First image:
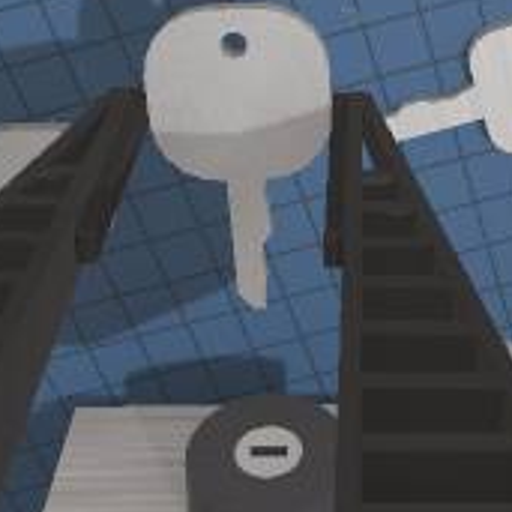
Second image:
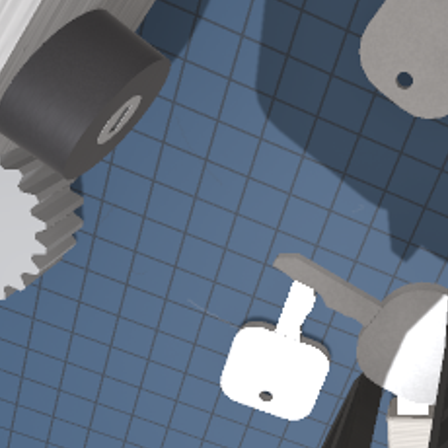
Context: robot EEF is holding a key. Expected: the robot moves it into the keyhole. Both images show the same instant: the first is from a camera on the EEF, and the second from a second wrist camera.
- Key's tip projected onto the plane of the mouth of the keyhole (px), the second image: [99, 129]
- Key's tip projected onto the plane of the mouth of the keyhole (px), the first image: [263, 485]
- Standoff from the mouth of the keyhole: 40 mm
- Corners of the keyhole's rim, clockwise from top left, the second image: [124, 108], [131, 104], [114, 130], [107, 134]
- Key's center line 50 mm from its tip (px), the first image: [232, 10]

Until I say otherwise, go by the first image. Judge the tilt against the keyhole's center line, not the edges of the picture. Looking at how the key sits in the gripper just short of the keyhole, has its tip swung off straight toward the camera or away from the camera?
Its tip has swung 6° toward the camera.

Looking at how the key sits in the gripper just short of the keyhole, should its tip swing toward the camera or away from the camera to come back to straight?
Its tip should swing 6° away from the camera.

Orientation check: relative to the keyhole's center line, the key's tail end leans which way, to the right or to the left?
Left

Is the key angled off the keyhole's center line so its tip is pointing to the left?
No
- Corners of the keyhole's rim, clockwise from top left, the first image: [250, 446], [287, 445], [286, 456], [249, 457]
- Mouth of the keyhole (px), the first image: [268, 451]
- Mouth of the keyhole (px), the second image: [119, 119]

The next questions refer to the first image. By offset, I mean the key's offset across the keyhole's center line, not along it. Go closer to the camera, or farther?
Farther.

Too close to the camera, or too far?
Too close.
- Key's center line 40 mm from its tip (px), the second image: [438, 352]
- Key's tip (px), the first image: [260, 304]
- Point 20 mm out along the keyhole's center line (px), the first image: [267, 366]
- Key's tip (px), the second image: [276, 259]
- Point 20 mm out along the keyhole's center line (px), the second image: [206, 184]
